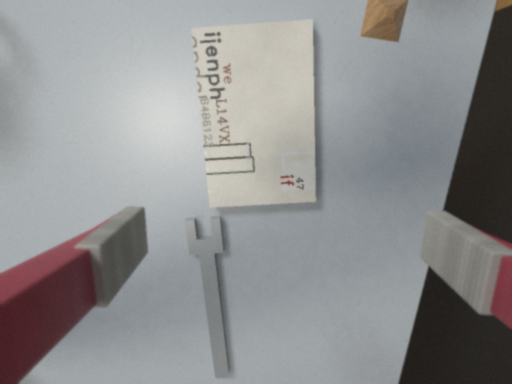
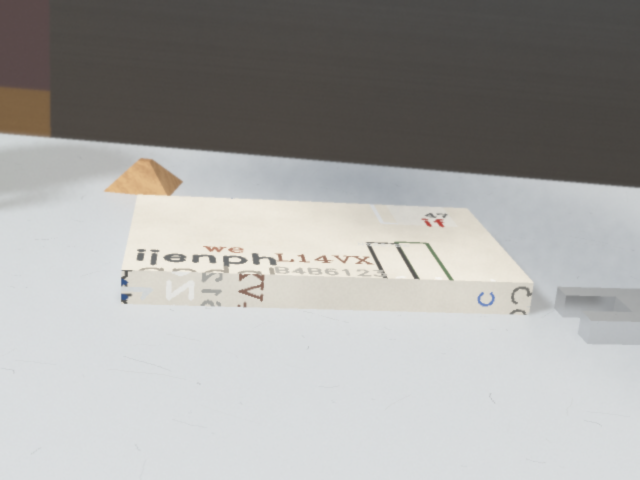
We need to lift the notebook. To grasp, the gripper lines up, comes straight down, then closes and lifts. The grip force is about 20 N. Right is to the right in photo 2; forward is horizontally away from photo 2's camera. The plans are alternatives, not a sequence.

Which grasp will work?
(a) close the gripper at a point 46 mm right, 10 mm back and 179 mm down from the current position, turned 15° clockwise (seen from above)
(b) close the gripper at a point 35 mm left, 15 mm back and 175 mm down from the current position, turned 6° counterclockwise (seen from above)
(b)
